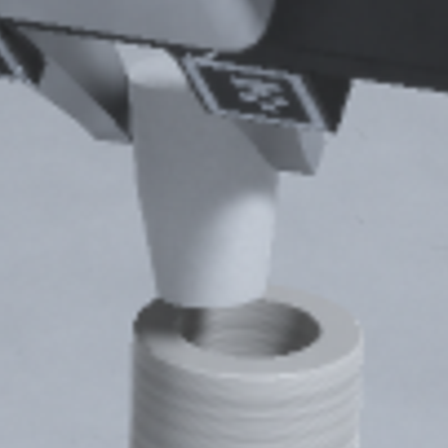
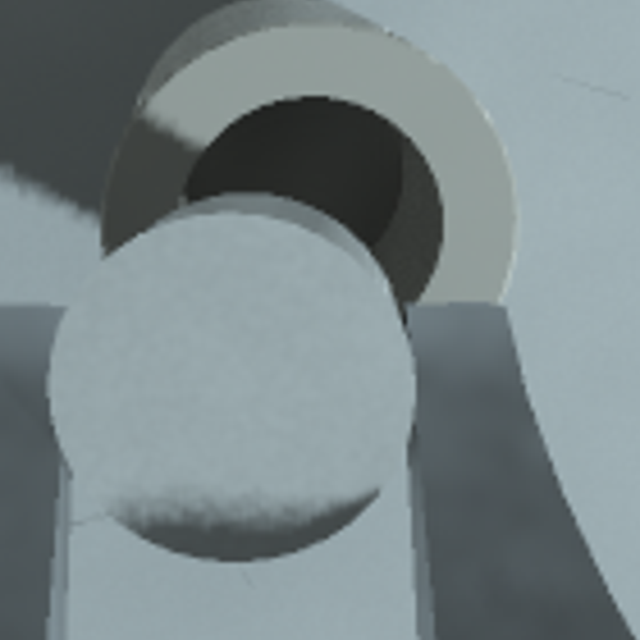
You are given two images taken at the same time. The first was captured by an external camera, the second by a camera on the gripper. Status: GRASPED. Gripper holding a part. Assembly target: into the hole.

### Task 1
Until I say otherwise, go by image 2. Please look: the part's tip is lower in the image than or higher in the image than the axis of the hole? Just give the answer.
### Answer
Lower
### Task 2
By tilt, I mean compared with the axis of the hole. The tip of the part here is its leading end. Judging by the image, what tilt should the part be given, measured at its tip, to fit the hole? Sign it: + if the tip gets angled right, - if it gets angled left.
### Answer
-5°
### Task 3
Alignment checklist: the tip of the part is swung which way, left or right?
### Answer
right
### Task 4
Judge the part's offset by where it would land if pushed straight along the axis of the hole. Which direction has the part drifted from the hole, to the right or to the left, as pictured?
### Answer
It has drifted to the left.
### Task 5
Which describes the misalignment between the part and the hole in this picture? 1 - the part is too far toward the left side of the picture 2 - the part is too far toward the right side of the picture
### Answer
1
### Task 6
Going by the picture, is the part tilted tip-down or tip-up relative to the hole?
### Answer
tip-down
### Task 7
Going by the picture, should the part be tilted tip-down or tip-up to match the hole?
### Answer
tip-up
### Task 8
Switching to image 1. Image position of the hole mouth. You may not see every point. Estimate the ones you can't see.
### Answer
[248, 327]
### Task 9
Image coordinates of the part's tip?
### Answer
[210, 289]
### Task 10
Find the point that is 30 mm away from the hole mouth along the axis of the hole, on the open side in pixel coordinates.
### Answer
[256, 120]
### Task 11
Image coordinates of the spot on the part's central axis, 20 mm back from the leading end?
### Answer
[206, 147]
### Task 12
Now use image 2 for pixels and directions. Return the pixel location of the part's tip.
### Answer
[261, 301]
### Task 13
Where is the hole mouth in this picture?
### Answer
[311, 226]
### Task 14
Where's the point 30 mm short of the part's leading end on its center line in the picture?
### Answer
[231, 388]
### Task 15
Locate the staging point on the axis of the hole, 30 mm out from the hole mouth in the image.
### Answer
[337, 303]
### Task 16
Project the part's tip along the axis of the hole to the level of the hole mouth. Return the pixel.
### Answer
[259, 284]
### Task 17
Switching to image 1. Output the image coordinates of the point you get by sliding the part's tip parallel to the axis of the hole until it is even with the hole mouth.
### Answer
[209, 333]
